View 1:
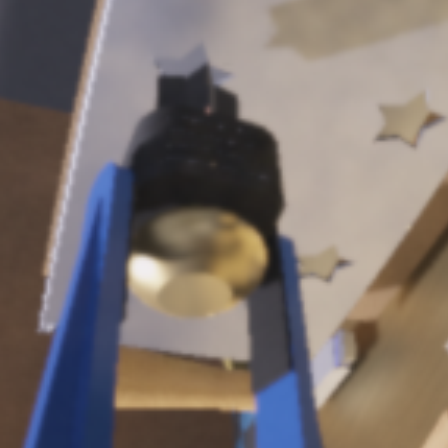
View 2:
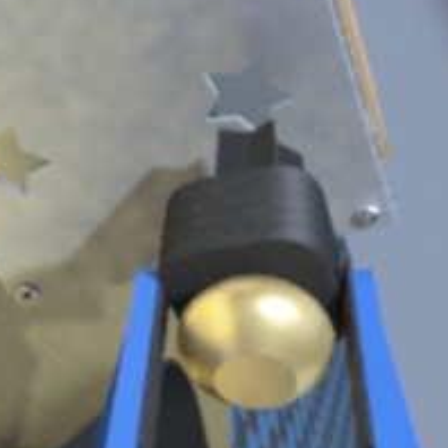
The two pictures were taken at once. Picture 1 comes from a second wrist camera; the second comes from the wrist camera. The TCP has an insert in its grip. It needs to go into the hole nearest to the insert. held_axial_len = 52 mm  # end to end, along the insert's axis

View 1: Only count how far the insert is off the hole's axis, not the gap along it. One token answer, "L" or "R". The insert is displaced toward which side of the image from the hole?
R

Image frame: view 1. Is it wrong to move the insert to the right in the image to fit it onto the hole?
Yes

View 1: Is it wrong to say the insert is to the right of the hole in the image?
No

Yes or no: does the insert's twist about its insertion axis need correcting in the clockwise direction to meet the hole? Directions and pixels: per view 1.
No

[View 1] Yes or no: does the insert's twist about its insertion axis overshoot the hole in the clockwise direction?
Yes

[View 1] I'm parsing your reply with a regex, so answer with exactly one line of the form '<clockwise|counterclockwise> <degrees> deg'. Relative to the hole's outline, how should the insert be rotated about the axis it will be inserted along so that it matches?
counterclockwise 4 deg

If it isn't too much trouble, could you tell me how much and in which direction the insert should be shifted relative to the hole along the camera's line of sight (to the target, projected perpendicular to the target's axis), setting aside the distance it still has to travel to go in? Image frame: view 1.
5.0 mm away from the camera

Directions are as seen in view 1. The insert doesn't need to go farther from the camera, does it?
Yes, it does.

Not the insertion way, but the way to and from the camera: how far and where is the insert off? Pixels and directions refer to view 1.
5.0 mm too close to the camera
